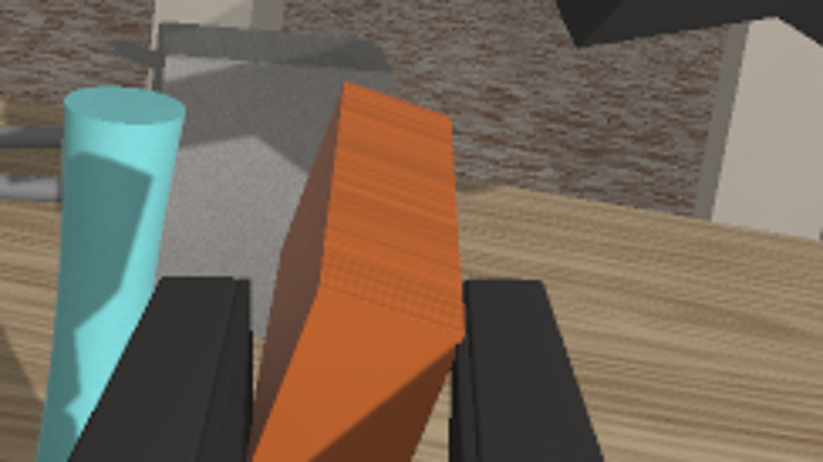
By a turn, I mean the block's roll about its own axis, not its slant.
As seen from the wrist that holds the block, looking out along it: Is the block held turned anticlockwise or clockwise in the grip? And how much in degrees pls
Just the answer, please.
19.4 degrees clockwise

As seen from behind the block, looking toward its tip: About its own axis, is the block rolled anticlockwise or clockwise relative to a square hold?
Clockwise

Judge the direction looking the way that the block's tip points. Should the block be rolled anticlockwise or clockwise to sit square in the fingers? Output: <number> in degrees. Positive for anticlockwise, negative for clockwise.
19.4

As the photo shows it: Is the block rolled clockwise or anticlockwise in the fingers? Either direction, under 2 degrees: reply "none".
Clockwise
